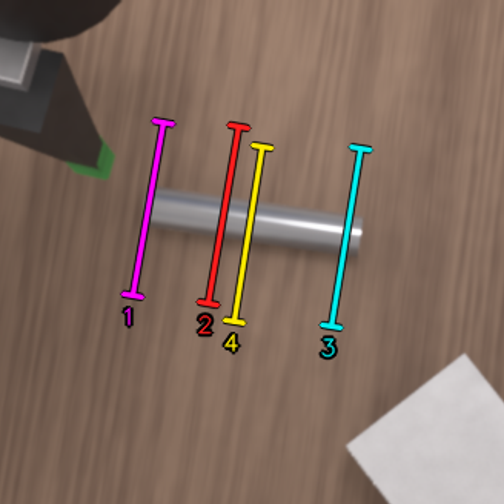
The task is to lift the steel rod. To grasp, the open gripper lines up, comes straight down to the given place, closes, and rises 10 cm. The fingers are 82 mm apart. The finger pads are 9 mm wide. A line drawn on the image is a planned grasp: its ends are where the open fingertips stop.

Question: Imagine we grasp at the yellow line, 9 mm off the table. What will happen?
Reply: It's held firmly, and lifts cleanly.
